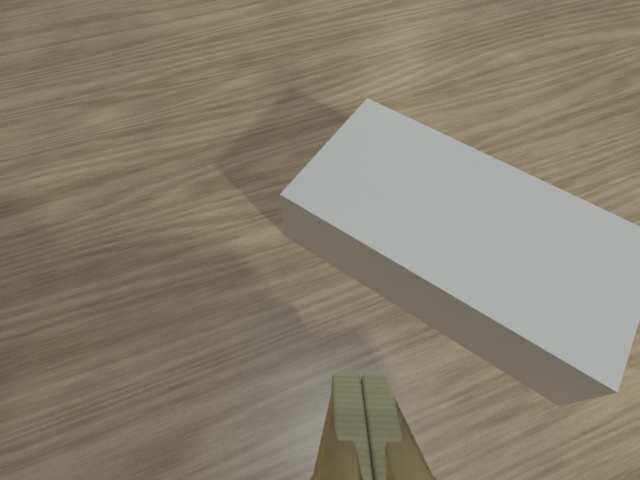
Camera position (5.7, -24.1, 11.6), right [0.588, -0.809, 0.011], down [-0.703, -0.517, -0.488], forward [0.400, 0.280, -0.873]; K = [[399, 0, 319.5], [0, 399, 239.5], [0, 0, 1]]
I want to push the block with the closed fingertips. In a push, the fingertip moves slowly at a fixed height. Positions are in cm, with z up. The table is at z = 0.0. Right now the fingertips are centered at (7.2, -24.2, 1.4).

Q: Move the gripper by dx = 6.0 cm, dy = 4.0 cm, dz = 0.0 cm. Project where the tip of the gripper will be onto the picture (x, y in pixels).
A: (358, 167)

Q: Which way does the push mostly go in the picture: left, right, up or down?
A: up

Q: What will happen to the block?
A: It slides, and turns clockwise by about 35° (seen from above).
